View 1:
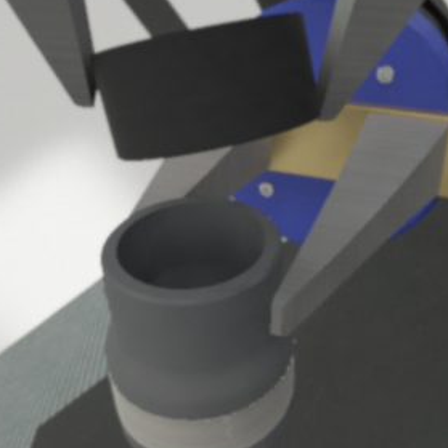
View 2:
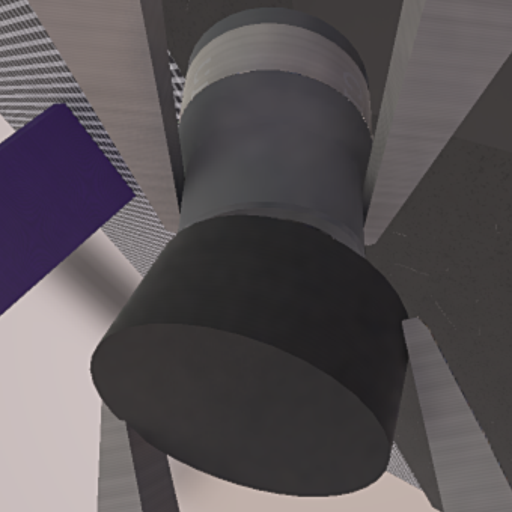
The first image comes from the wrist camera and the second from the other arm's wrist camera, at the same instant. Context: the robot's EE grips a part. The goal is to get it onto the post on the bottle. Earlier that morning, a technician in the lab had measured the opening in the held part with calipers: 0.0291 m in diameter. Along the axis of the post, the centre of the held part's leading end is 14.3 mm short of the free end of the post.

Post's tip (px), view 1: [192, 241]
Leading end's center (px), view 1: [220, 135]
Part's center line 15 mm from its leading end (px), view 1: [198, 39]
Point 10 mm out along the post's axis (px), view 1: [186, 186]
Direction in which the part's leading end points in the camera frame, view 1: [0.20, 0.95, 0.25]
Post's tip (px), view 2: [272, 264]
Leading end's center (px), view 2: [281, 320]
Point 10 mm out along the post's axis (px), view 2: [269, 322]
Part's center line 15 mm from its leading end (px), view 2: [240, 422]
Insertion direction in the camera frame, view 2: [-0.02, -0.90, 0.44]
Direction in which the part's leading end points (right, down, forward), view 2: [0.23, -0.74, 0.64]
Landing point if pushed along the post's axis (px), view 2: [284, 226]
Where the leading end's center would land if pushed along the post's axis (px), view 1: [225, 210]
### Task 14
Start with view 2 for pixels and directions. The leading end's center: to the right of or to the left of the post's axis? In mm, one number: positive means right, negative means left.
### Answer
1.6
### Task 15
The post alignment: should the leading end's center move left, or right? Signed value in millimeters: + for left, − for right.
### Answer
1.6
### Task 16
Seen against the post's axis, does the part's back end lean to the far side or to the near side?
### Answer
Near side
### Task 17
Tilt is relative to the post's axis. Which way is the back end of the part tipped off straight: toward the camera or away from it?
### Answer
The back end is tipped toward the camera.
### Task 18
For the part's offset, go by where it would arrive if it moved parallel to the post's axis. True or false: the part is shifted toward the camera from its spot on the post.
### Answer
True
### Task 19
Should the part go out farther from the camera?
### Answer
Yes
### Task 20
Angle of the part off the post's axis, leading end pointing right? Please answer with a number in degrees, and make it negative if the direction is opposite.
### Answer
16.0
